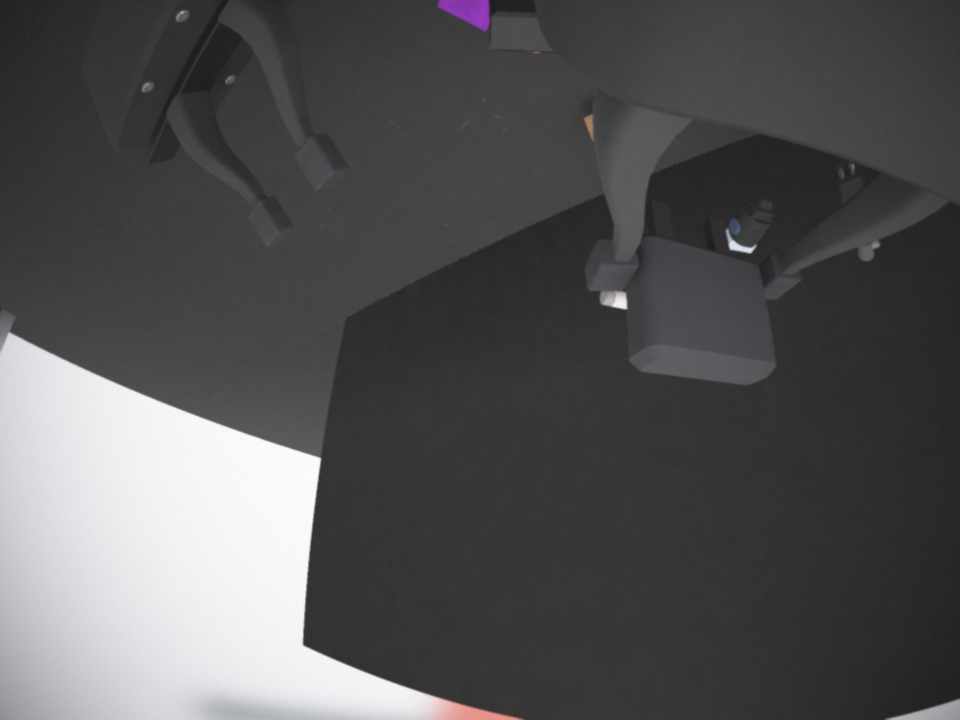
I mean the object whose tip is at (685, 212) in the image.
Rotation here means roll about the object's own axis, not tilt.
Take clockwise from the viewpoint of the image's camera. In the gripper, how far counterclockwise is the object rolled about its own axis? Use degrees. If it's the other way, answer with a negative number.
-8
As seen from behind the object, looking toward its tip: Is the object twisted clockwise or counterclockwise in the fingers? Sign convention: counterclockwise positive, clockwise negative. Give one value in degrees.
-8
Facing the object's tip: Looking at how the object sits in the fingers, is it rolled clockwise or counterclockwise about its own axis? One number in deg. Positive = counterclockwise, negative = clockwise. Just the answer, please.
8
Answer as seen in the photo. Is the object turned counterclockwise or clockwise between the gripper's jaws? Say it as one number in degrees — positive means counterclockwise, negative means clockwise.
-8
